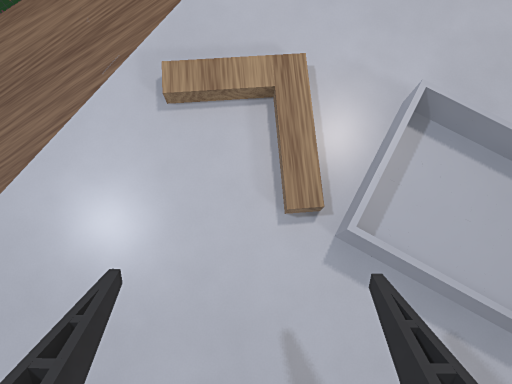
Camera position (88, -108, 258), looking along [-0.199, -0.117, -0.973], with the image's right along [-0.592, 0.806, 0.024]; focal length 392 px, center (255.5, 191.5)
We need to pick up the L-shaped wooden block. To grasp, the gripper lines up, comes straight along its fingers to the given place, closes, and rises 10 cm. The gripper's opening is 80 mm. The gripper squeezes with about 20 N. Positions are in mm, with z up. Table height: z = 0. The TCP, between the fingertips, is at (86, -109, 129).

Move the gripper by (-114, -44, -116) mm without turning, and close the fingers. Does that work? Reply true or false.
true
